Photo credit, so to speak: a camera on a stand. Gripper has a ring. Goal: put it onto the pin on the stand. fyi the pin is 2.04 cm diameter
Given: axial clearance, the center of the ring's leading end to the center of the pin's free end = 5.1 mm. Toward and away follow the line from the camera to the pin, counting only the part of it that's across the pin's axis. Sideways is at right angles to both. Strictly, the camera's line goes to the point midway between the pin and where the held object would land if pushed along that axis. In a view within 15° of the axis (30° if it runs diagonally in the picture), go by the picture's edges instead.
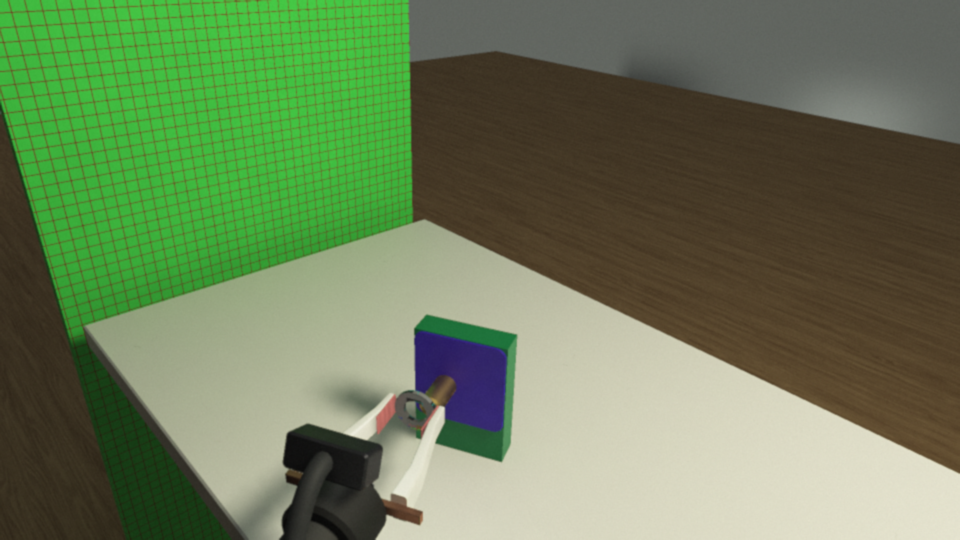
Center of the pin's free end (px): (429, 408)
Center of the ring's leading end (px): (417, 408)
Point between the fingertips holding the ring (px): (416, 408)
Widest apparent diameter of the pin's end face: 19 px
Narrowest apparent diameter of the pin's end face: 14 px
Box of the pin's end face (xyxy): [420, 400, 437, 416]
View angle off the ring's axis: 45.2°
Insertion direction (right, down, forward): [0.35, -0.41, 0.84]
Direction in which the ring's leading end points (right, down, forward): [0.35, -0.42, 0.84]
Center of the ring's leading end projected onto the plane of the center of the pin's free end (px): (419, 405)
